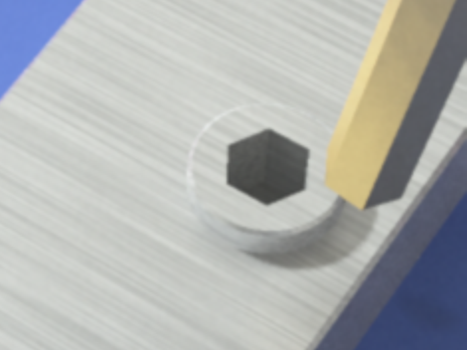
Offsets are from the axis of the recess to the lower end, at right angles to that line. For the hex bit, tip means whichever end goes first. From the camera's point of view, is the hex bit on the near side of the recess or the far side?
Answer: The near side.

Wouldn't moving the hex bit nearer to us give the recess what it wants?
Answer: No

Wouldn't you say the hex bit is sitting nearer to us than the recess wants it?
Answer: Yes

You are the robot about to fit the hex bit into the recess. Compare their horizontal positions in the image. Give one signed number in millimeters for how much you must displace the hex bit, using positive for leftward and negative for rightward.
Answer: +9 mm

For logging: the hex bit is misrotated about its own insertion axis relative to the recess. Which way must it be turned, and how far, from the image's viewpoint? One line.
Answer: counterclockwise 3 degrees

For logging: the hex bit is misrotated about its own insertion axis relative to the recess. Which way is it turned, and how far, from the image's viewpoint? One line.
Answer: clockwise 3 degrees

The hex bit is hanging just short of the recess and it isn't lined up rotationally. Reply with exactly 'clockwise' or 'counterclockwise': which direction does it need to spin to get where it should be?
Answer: counterclockwise

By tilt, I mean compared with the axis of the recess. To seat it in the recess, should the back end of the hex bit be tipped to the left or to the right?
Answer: left

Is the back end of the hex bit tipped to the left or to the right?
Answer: right

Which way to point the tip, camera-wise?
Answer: Away from the camera.
